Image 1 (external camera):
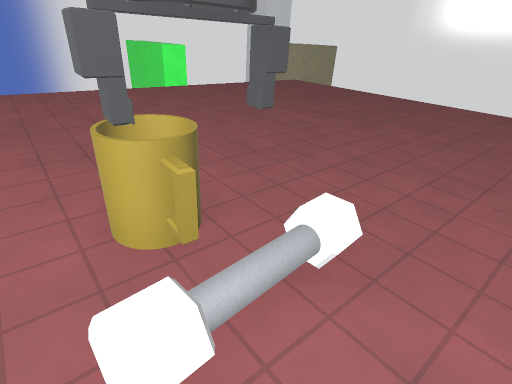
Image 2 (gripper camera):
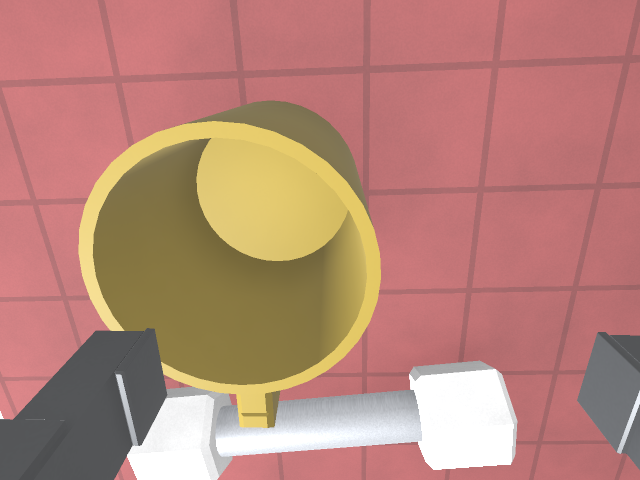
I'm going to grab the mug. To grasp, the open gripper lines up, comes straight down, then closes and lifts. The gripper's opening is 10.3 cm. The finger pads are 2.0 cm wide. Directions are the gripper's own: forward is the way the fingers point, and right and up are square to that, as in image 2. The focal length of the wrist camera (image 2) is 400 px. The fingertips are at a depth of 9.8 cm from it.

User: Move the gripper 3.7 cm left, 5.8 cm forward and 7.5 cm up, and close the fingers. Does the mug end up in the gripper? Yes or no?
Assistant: No

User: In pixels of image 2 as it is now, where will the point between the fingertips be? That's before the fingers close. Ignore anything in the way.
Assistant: (244, 43)

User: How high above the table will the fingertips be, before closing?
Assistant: 3.9 cm

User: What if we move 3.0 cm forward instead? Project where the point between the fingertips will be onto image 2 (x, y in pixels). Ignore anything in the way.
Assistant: (362, 301)
